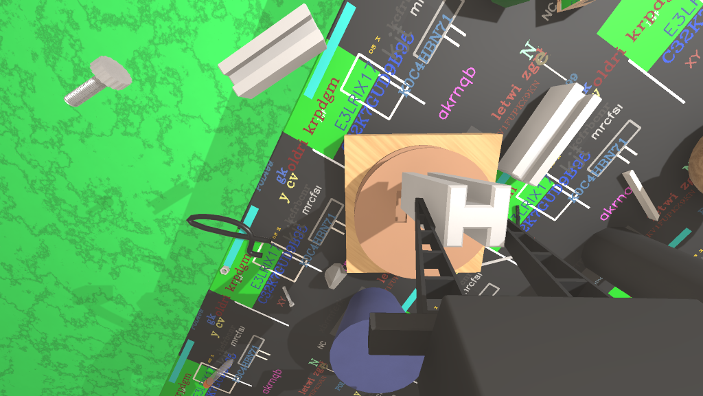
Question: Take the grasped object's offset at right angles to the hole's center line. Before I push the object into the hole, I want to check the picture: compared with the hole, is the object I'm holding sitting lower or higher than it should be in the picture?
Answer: higher

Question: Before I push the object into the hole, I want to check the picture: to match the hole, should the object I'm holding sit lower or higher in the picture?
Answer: lower

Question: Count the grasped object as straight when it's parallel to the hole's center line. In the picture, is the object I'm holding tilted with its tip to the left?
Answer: Yes

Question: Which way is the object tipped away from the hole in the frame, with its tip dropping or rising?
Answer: dropping
